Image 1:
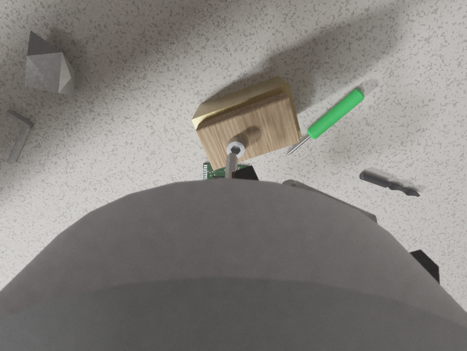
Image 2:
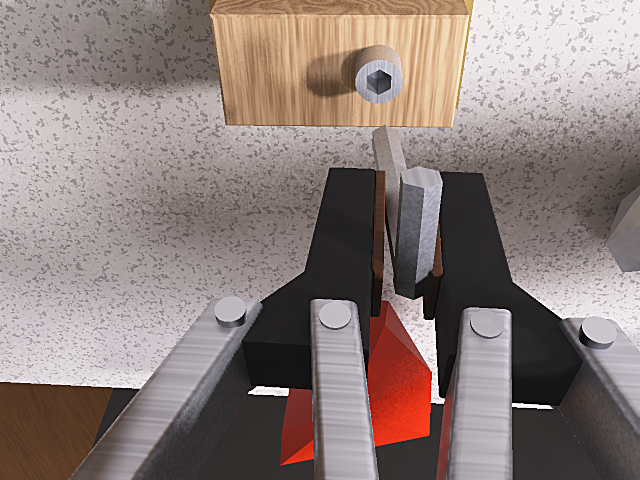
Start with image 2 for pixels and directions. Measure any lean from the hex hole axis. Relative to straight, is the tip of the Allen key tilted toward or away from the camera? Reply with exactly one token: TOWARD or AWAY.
AWAY
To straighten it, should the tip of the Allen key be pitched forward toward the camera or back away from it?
The tip should be pitched forward toward the camera.
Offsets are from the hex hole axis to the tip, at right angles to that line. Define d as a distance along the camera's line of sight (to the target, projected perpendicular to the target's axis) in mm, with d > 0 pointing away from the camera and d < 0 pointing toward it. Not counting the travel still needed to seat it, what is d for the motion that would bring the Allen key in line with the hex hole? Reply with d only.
-4.0
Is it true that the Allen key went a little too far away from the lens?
Yes
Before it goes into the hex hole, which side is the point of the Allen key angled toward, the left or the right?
It's angled toward the left.
